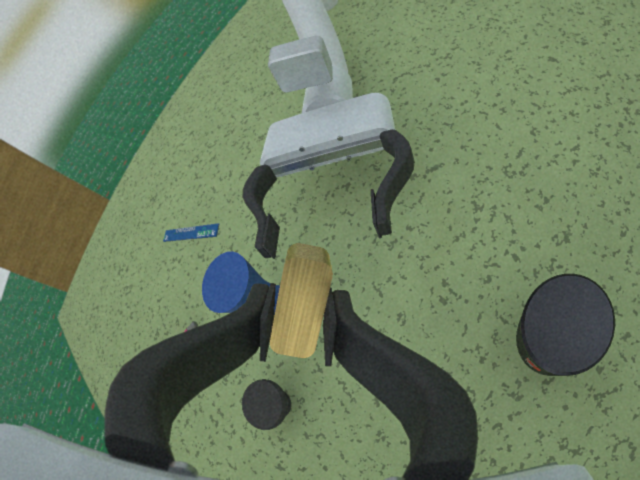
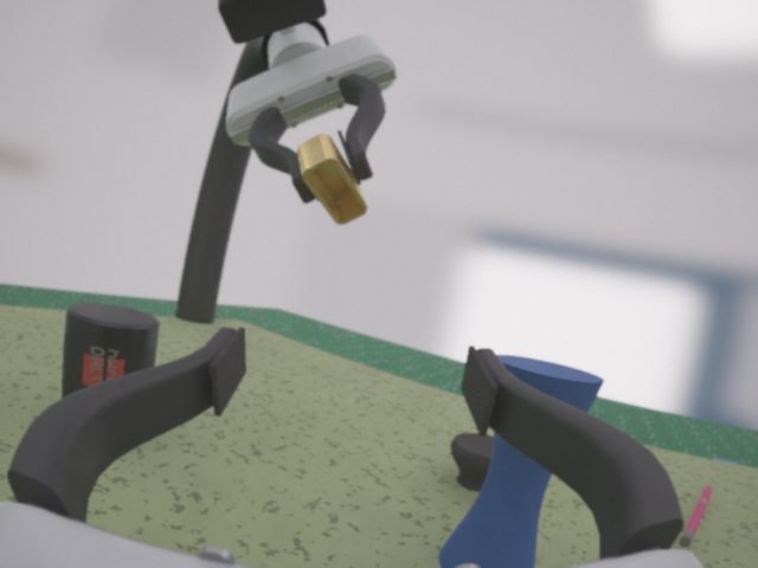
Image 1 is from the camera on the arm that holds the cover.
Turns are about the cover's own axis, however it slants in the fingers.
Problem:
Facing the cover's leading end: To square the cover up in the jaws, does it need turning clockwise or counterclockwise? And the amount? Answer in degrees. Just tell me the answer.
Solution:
clockwise, 6.9°
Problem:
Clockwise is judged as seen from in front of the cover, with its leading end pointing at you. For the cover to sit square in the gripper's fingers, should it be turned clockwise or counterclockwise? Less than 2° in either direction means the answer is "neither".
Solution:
clockwise
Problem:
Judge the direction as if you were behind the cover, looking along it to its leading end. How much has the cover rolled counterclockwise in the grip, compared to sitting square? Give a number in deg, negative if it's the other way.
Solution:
-6.9
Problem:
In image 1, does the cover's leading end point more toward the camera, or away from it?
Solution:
away
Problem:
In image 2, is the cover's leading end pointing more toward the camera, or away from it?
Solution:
toward
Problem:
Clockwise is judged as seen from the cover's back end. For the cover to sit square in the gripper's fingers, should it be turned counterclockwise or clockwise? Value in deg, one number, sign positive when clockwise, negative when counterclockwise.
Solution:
-6.9
